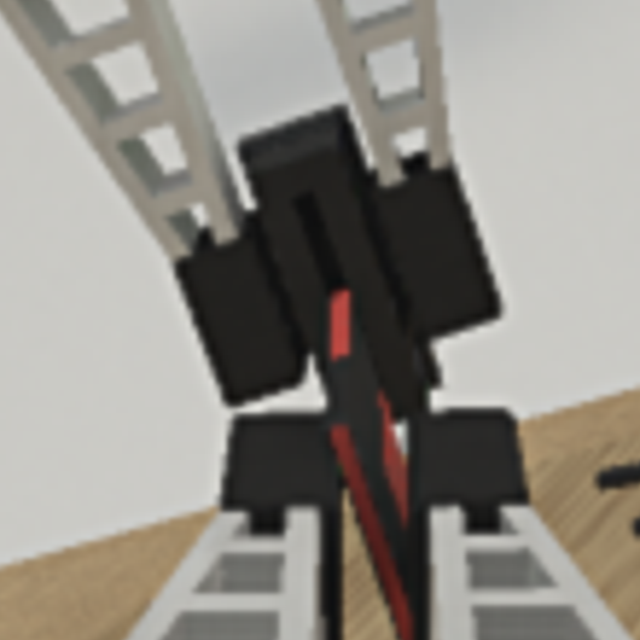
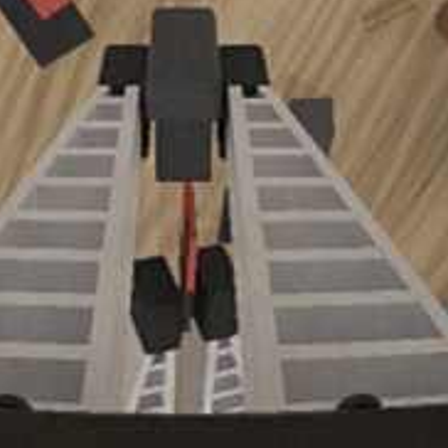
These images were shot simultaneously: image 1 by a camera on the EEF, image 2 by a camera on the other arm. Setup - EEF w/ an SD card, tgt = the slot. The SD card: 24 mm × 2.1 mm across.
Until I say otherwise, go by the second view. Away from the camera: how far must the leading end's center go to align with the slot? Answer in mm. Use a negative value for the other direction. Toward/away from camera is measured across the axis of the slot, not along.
-7.0
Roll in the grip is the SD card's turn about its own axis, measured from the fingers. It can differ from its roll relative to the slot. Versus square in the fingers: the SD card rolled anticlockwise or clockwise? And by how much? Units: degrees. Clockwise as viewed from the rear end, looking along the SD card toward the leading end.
16° anticlockwise
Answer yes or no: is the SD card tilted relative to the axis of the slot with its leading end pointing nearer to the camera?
Yes
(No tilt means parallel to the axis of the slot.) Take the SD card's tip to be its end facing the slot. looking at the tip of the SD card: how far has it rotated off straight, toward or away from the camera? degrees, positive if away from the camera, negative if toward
-8°
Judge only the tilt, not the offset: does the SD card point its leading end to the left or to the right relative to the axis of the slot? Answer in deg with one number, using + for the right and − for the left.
3
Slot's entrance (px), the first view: (339, 296)
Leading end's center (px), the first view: (373, 398)
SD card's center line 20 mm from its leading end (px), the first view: (375, 484)
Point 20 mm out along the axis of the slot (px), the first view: (336, 338)
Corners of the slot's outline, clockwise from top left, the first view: (291, 197), (313, 190), (385, 392), (364, 399)
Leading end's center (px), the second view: (190, 204)
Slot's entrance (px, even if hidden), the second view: (183, 141)
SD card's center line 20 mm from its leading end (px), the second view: (186, 264)
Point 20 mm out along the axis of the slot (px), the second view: (183, 218)
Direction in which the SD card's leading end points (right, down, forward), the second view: [0.05, -0.83, -0.55]
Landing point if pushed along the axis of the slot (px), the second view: (190, 125)
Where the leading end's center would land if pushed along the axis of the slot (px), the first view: (373, 348)
